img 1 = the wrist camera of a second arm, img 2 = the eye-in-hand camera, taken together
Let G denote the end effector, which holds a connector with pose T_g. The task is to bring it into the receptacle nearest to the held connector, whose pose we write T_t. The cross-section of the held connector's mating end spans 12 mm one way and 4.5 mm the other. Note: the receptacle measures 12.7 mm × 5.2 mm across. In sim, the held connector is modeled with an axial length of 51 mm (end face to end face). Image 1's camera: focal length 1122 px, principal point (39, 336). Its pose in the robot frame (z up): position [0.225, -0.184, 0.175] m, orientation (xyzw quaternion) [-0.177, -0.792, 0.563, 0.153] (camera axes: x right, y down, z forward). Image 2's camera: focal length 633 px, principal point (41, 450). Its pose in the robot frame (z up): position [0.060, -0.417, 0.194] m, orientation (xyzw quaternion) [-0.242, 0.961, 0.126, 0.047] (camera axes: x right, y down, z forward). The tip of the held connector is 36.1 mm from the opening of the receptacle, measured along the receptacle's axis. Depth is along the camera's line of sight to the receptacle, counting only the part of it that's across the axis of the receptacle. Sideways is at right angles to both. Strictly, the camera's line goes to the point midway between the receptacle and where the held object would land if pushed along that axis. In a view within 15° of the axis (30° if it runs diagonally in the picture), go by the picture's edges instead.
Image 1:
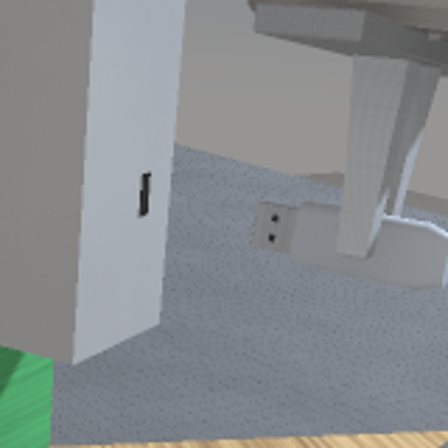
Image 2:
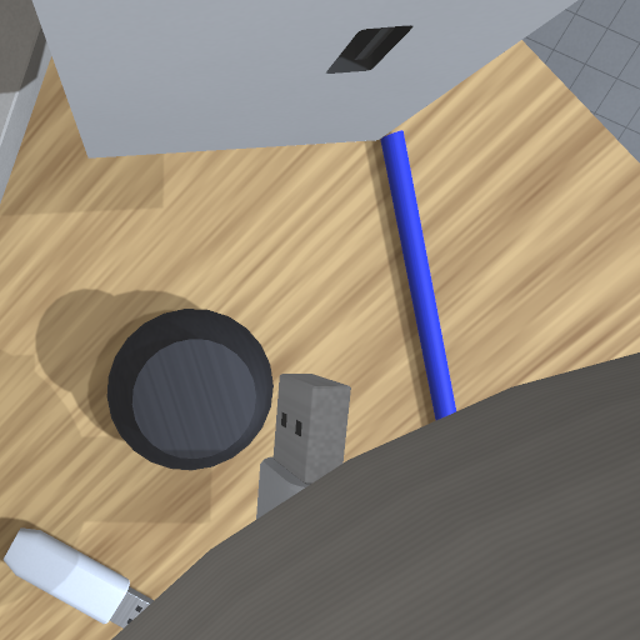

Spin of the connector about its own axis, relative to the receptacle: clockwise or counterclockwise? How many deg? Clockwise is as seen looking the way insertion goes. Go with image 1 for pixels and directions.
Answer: 7° clockwise

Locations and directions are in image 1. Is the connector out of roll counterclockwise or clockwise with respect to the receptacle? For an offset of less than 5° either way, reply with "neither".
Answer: Clockwise

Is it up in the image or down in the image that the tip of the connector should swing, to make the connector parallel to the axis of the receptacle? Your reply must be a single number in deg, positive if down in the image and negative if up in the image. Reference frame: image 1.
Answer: 1

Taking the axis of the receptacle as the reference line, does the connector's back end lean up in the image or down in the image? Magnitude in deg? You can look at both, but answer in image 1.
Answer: 1° down

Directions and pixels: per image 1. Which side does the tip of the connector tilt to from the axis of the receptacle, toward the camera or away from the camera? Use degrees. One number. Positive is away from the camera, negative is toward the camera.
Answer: 1

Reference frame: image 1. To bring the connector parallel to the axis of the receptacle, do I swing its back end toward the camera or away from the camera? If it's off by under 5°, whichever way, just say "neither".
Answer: neither

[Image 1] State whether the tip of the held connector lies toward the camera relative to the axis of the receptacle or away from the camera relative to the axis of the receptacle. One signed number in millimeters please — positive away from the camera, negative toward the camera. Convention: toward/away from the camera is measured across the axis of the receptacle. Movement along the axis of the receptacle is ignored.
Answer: -2.1

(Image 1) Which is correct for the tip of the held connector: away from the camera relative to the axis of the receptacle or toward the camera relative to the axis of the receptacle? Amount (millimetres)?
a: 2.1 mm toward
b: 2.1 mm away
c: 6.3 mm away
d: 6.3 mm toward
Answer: a
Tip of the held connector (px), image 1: (257, 223)
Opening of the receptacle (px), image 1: (144, 195)
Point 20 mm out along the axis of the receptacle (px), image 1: (207, 205)
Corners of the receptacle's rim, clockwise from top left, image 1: (141, 174), (150, 171), (147, 215), (138, 218)
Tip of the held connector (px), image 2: (312, 379)
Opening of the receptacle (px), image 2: (365, 51)
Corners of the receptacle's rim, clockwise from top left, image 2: (359, 29), (415, 24), (370, 70), (324, 74)
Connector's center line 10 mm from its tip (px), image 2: (306, 456)
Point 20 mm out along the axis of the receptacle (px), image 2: (350, 242)
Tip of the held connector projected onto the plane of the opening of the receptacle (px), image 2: (334, 60)
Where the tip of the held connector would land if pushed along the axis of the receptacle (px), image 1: (139, 203)
